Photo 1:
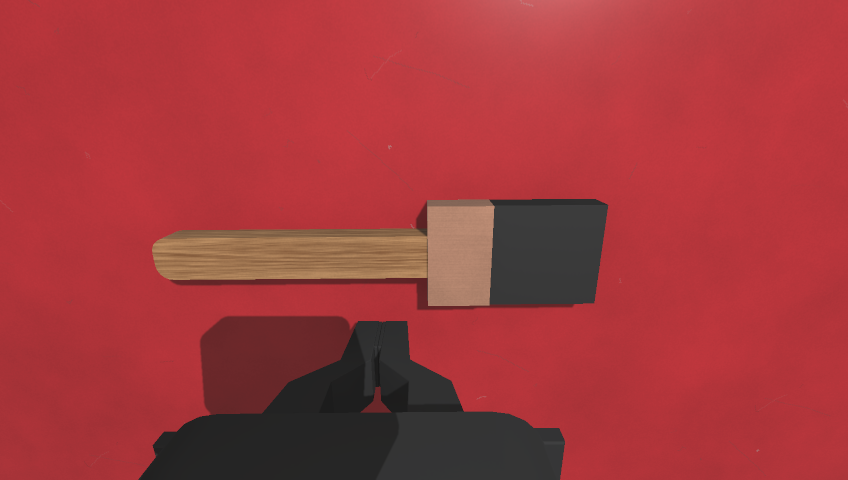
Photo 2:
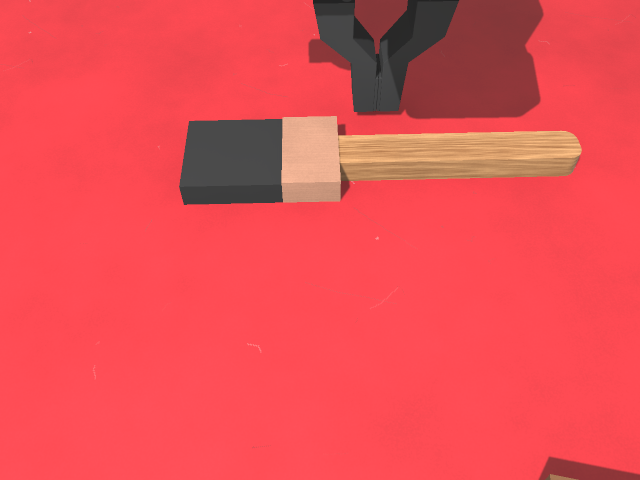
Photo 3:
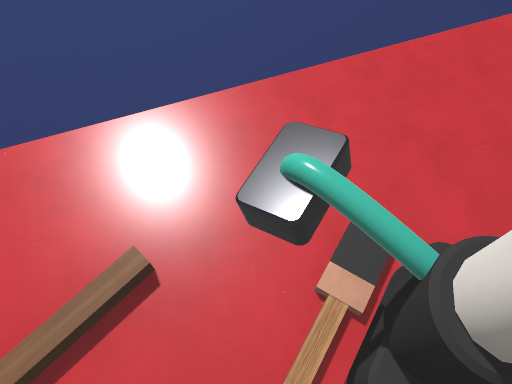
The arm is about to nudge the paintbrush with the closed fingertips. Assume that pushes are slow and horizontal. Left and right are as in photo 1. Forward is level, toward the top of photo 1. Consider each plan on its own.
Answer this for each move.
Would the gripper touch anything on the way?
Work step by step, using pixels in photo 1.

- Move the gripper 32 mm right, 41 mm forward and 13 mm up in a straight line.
Path of the gripper's tip: (383, 339) to (459, 267)
Height above the table: 6 mm to 19 mm
After 15 mm, a finger hits the paintbrush at (428, 306).
Answer: Yes.

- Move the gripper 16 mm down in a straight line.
Path of the gripper's tip: (383, 339) to (386, 322)
Height above the table: 6 mm to -10 mm
After 7 mm, a finger hits the table at (386, 314).
Answer: Yes.
